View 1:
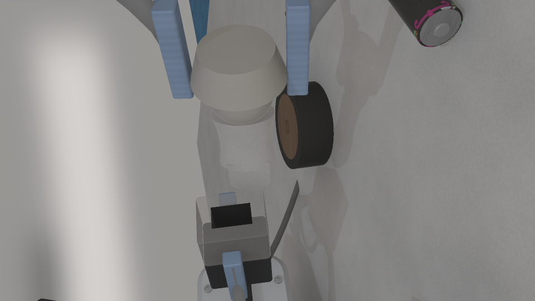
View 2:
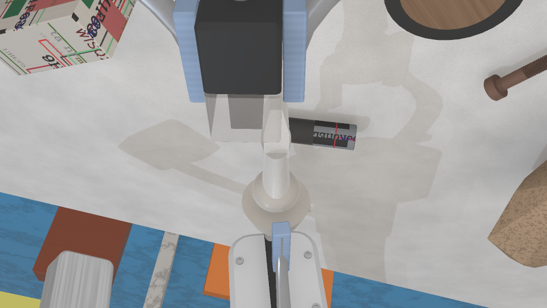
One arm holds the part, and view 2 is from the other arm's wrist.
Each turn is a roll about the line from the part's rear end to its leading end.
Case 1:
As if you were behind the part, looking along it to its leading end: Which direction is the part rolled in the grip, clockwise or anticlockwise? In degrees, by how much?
anticlockwise, 4°
